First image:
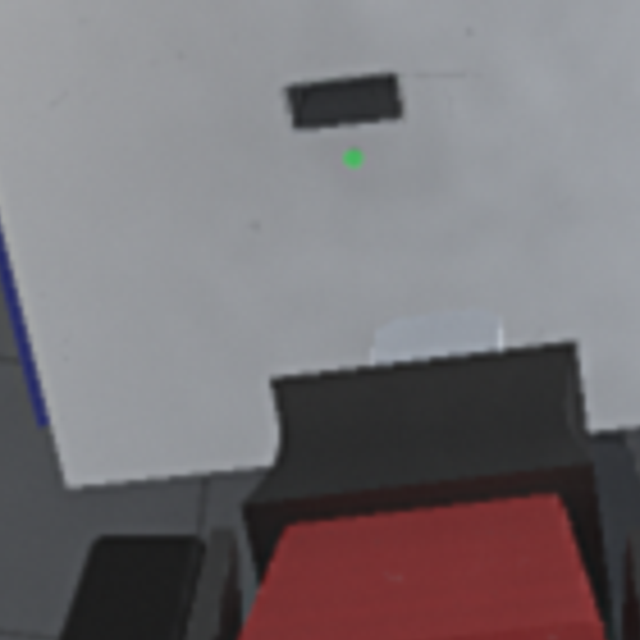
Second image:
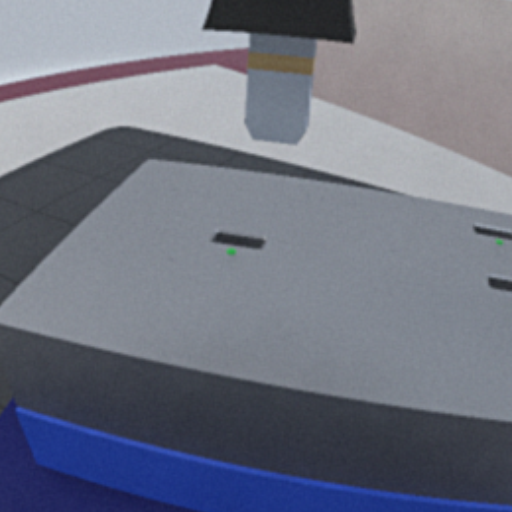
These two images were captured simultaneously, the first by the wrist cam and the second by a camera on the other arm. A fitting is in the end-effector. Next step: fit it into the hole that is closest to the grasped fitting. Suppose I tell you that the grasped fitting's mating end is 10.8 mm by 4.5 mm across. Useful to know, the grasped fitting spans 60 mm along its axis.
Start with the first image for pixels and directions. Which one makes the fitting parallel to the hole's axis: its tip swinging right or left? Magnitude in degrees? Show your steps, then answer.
Tip at (441,329)
30 mm back along its center line: (435,534)
If it were straight, that would be at (436,540)
The difference has a component of 1.7 px left
At about 14.24 px/mm, that's 1.7 / 14.24 = 0.1 mm
Its rear end leans asin(0.1 / 30) = 0° that way
Answer: 0 degrees
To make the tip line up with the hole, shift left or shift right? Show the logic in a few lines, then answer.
Tip at (441,329), hole at (345,104)
Gap along the axis ≈ 28.2 mm
Pushed straight in, it lands at (443,195)
Its miss has a component of 107.1 px right
Scale that way ≈ 9.73 px/mm
Offset = 107.1 / 9.73 = 11.0 mm
Answer: left
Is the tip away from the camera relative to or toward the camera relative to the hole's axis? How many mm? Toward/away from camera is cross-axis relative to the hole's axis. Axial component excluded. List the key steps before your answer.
The first image: tip at (441,329), hole at (345,104)
The second image: tip at (275,139), hole at (238,239)
Let g be the gap along the axis, d the offset away from the first image's camera, and s the offset to the right in the first image
s ≈ 11.0 mm
In the first image it looks 17.9 mm out along the axis: 0.37 g + 0.93 d - 0.08 s = 17.9
In the second image it looks 17.8 mm out along the axis: 0.86 g - 0.45 d - 0.22 s = 17.8
Solving: g = 28.2 mm, d = 9.0 mm
Answer: away, 9.0 mm
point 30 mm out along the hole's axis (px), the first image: (321,233)
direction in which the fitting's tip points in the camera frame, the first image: [0.00, -0.34, 0.94]
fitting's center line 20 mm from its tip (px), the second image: (284,27)
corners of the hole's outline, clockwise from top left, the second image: (216,229), (265,237), (260,248), (210,240)
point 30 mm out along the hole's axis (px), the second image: (244,108)
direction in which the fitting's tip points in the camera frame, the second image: [-0.07, 0.83, 0.55]
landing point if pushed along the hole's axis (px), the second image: (266,272)
